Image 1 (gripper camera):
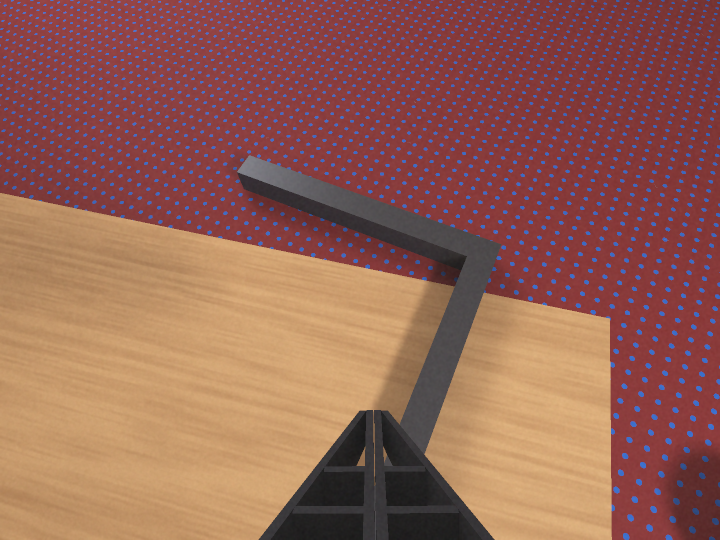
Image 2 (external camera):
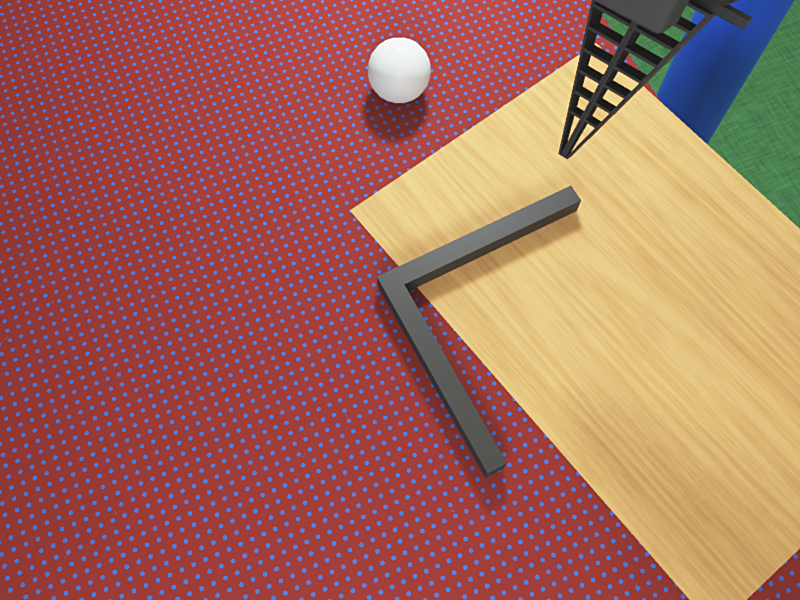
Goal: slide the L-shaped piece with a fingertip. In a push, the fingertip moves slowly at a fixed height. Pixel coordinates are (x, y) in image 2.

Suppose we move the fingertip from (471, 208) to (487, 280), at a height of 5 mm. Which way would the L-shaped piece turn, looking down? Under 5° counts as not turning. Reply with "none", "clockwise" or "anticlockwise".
clockwise
